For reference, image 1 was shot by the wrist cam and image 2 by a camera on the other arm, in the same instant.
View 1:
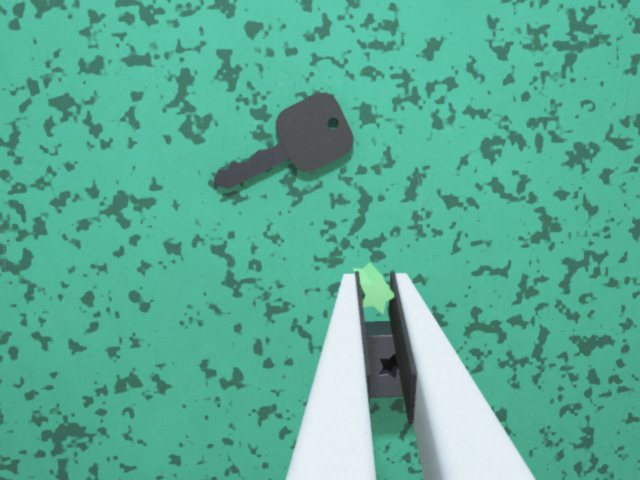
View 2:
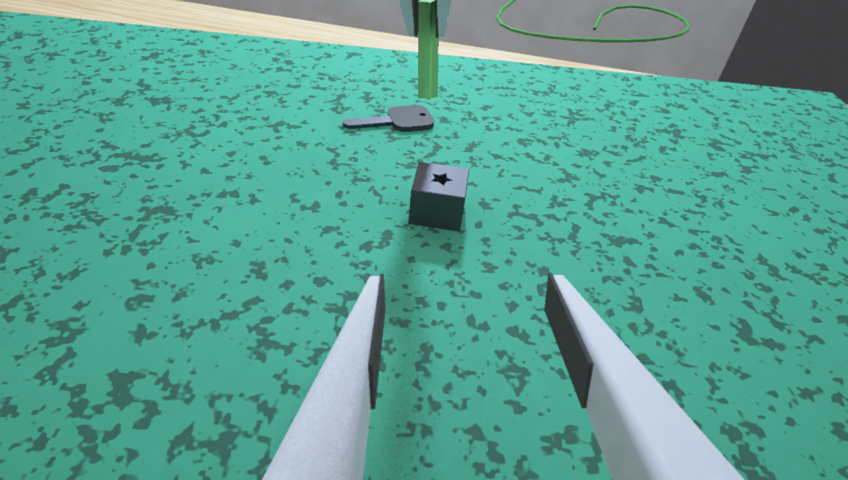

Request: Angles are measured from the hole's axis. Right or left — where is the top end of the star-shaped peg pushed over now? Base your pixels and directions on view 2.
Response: It is pushed over to the left.
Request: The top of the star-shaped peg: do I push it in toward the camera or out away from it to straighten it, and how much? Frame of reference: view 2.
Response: In toward the camera, 5 degrees
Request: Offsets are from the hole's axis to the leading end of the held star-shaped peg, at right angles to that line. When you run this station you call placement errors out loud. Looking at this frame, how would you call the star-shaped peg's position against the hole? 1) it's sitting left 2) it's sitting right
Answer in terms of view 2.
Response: 1
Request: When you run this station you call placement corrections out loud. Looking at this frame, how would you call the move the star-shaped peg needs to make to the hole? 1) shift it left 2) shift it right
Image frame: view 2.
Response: 2
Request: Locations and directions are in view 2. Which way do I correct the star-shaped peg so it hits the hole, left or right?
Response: right
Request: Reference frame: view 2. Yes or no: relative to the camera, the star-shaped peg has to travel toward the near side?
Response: Yes
